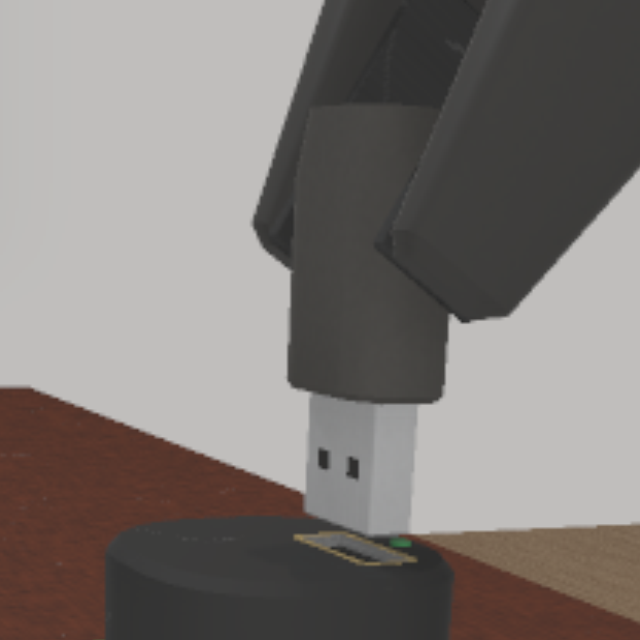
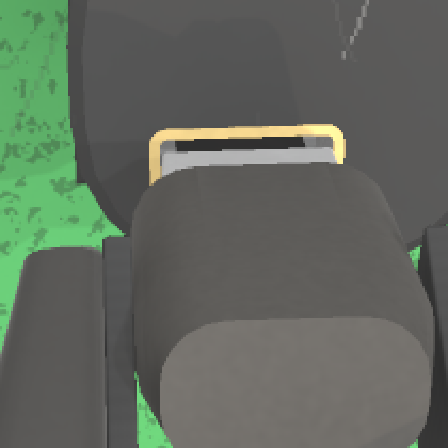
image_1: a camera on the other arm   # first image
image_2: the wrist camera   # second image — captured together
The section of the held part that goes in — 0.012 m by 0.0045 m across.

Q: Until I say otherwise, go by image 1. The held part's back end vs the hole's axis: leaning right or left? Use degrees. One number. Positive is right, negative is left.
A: 0
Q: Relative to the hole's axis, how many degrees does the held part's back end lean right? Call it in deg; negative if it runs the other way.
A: 0
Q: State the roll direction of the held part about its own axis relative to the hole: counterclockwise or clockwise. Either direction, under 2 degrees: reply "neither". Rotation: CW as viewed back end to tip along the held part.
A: neither
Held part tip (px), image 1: (355, 523)
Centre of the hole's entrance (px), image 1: (353, 548)
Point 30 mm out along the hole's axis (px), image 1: (373, 213)
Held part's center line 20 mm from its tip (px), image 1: (368, 303)
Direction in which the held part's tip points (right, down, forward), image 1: [-0.06, 0.96, 0.28]
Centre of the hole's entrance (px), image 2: (246, 170)
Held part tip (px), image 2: (247, 179)
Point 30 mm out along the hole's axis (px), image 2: (283, 333)
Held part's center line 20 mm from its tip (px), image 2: (270, 283)
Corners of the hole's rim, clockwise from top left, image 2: (159, 140), (333, 134), (332, 199), (161, 205)
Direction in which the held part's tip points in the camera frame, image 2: [-0.02, -0.41, 0.91]
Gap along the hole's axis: 2.3 mm
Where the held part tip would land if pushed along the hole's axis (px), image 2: (245, 169)
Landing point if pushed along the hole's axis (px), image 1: (354, 548)
